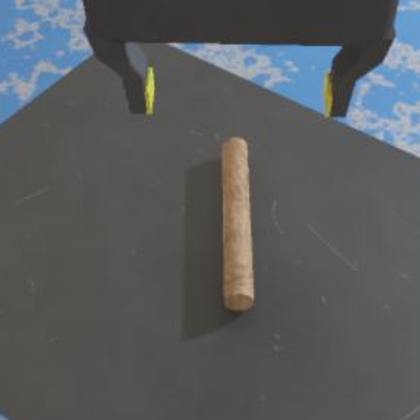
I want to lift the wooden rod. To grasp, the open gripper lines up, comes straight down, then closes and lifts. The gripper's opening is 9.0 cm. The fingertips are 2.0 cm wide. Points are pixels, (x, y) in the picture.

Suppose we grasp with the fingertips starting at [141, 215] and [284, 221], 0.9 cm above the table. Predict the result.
It's held firmly, and lifts cleanly.
